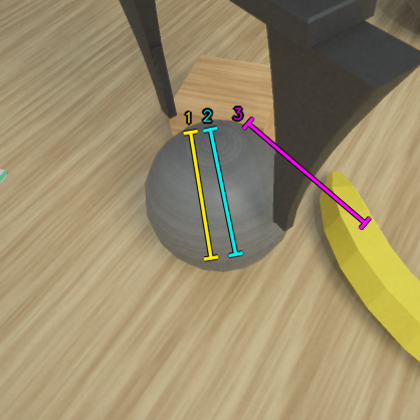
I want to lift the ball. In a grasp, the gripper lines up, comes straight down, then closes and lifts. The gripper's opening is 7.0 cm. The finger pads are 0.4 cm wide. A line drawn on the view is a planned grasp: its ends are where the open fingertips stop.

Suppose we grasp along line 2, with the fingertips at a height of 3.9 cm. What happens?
It's held firmly, and lifts cleanly.
